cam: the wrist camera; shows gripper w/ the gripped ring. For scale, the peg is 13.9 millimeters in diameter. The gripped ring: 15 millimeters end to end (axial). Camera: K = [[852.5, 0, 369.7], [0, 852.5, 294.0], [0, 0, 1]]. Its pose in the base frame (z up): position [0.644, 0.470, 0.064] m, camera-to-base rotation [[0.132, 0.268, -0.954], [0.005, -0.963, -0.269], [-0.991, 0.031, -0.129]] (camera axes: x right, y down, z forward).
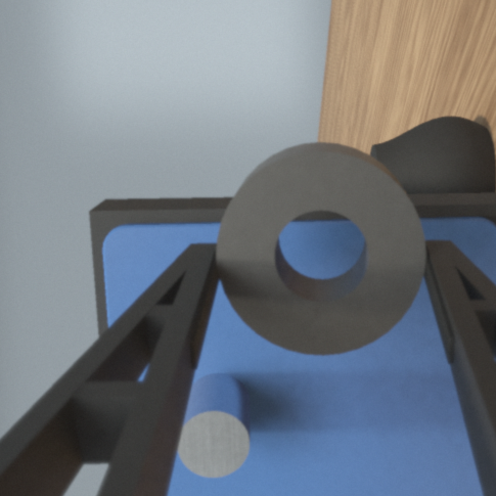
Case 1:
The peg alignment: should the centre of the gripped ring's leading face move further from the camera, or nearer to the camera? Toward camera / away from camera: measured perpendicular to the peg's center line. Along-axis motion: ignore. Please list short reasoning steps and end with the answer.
Leading end at x=322, y=237, peg at x=213, y=444
Gap along the axis ≈ 4.2 mm
Pushed straight on, it lands at x=320, y=234
Its miss has a component of 204.3 px nearer to the camera
Scale that way ≈ 5.04 px/mm
Offset = 204.3 / 5.04 = 40.5 mm
So: further

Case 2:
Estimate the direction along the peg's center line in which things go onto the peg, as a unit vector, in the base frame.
[-1.00, -0.04, 0.00]

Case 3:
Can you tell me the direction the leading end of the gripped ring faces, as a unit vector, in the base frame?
[-1.00, 0.00, -0.08]

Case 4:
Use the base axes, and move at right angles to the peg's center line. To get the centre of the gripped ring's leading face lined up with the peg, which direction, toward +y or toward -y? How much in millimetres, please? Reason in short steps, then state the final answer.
Move to the right ≈ -22.1 mm, along [0.00, 0.02, -1.00]
Move further from the camera ≈ 40.5 mm, along [0.04, -1.00, -0.02]
y: -22.1 × 0.02 + 40.5 × -1.0 = -40.9 mm
So: 40.9 mm -y

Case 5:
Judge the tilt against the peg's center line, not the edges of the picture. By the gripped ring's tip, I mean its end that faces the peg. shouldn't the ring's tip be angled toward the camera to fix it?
no

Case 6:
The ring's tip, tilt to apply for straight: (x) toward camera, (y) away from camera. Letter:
y

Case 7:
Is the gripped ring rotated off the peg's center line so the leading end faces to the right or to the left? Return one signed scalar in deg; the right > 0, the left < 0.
5

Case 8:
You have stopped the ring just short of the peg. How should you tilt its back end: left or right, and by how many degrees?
Right, 5°

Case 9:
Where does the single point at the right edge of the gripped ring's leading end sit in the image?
x=416, y=235

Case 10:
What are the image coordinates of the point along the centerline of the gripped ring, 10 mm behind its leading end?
x=321, y=249

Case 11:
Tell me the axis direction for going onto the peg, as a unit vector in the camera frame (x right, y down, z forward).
[-0.13, -0.23, 0.96]

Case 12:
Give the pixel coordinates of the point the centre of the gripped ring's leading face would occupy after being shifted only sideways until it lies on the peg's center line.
x=212, y=453

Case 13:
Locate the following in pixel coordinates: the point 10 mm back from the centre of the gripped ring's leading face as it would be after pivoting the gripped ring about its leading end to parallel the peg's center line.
x=326, y=247
